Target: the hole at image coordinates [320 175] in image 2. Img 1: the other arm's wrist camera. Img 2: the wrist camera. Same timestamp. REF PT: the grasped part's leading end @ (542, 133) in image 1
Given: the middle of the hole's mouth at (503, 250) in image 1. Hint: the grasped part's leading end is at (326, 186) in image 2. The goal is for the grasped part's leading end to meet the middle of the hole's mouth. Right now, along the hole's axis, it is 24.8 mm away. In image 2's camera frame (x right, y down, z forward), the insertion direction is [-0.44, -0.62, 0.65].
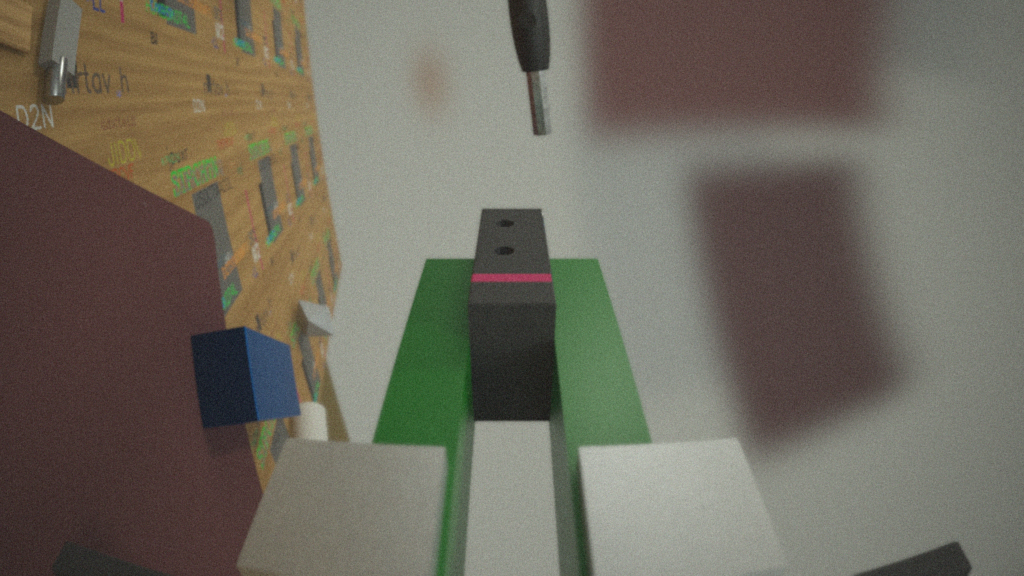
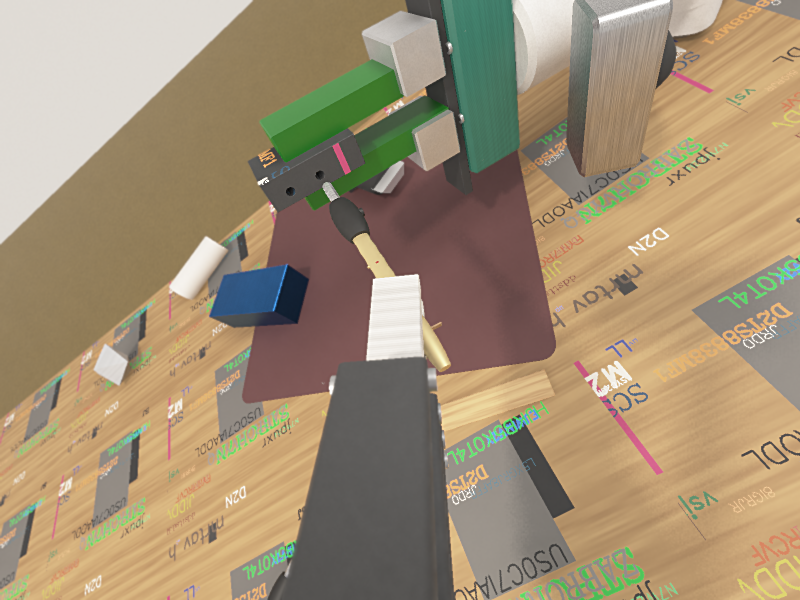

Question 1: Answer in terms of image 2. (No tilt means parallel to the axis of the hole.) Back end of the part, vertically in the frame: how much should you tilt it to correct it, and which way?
7°, up

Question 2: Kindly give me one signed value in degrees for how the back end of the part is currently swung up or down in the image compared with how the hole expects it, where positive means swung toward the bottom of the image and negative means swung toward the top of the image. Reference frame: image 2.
+7°

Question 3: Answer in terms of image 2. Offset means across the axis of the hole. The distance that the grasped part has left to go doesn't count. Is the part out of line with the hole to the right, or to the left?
left

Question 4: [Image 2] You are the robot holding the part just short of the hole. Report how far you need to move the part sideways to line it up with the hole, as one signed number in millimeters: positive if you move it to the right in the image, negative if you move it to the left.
+4.0 mm

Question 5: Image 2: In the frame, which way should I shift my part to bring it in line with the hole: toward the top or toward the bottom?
bottom

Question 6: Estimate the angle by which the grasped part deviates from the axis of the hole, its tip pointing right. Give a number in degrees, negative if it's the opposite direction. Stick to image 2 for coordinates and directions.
-1

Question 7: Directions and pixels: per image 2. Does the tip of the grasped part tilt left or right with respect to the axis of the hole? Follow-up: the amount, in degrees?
1 degree left
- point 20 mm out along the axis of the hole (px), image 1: (503, 159)
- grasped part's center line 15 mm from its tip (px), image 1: (534, 59)
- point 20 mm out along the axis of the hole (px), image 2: (334, 194)
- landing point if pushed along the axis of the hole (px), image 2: (309, 162)
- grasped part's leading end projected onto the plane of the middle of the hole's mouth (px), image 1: (540, 247)
